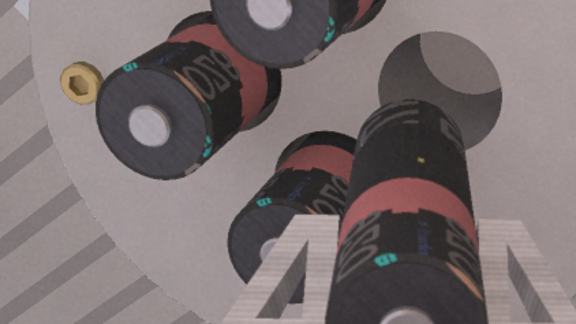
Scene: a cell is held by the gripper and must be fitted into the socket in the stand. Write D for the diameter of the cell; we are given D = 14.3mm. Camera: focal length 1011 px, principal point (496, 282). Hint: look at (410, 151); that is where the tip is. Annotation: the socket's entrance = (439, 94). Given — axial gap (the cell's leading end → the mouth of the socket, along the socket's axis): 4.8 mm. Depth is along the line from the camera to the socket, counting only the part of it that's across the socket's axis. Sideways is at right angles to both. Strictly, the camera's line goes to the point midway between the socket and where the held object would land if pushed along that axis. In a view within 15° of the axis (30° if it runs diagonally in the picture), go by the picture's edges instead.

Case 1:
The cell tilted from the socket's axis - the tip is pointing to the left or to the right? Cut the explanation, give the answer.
left
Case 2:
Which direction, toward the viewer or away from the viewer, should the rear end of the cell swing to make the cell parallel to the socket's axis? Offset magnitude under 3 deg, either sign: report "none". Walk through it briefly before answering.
Tip at (410, 151)
30 mm back along its center line: (408, 240)
If it were straight, that would be at (351, 248)
The difference has a component of 33.1 px toward the viewer
At about 8.36 px/mm, that's 33.1 / 8.36 = 4.0 mm
Its rear end leans asin(4.0 / 30) = 8° that way, so its tip points away from the viewer
So: away
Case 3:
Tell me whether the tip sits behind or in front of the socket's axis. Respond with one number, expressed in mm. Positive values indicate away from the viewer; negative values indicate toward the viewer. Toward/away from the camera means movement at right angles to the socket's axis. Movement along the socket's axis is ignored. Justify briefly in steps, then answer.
Tip at (410, 151), socket at (439, 94)
Gap along the axis ≈ 4.8 mm
Pushed straight in, it lands at (417, 139)
Its miss has a component of 49.9 px away from the viewer
Scale that way ≈ 6.99 px/mm
Offset = 49.9 / 6.99 = 7.1 mm
So: 7.1
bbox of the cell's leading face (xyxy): [356, 98, 464, 202]
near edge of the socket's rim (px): (471, 42)
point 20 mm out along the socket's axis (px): (408, 144)
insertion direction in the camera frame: [0.13, -0.45, 0.88]
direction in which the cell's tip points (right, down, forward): [-0.07, -0.43, 0.90]
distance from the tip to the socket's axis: 7.2 mm
